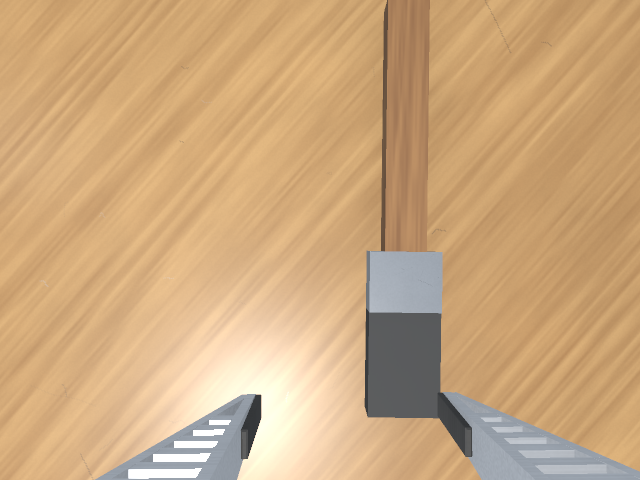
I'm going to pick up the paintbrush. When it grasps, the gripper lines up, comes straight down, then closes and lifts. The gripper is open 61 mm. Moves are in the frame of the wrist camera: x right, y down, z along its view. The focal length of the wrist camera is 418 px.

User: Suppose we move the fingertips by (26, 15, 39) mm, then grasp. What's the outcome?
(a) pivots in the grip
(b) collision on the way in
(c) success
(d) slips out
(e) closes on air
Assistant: c

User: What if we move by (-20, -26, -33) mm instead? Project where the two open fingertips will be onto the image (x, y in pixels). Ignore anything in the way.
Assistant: (170, 357) and (396, 355)

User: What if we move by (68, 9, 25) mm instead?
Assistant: (436, 403) and (586, 401)
